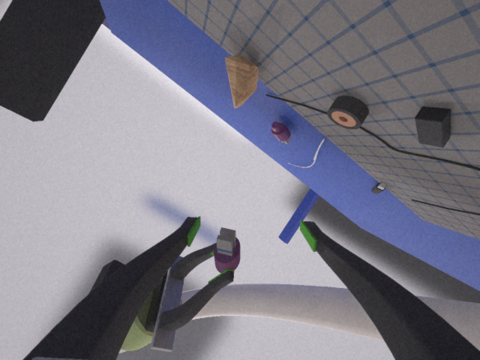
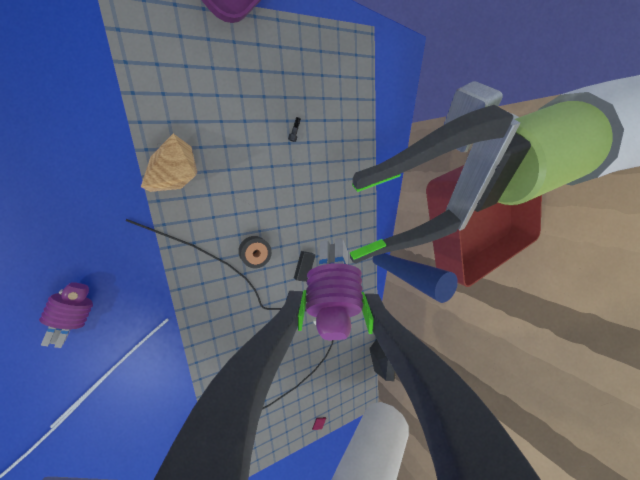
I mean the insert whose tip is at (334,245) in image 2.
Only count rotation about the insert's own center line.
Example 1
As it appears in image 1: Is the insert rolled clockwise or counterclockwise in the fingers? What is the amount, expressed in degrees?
Clockwise, 18°
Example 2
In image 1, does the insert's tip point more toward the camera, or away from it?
Toward
